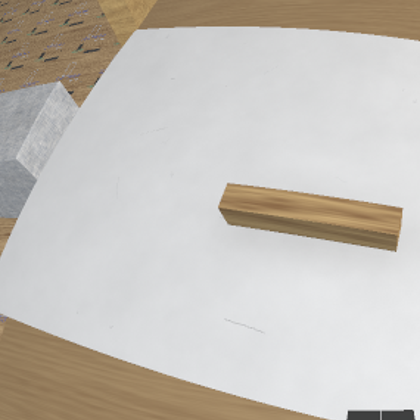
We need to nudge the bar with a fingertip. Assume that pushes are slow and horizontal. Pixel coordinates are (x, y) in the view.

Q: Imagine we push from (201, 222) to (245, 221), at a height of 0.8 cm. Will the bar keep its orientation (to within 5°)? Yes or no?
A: Yes

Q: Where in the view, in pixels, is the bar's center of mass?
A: (309, 215)

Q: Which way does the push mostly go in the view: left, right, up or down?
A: right
